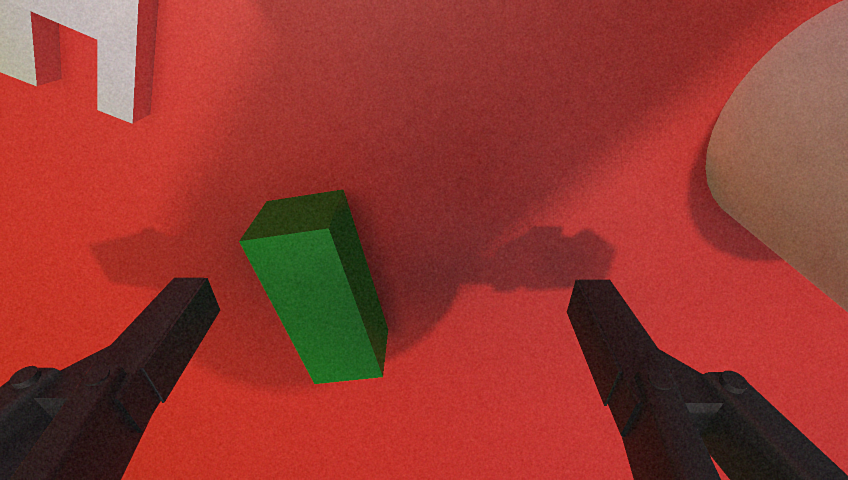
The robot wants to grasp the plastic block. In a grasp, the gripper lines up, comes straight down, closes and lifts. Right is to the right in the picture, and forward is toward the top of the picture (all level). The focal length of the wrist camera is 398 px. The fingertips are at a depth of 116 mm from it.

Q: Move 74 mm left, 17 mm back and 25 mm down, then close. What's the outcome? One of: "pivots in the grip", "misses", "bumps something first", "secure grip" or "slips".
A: bumps something first

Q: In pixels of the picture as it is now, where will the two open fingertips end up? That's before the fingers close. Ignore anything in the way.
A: (59, 282) and (339, 283)

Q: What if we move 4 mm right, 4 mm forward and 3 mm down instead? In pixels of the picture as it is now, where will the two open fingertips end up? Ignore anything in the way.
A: (228, 275) and (583, 276)
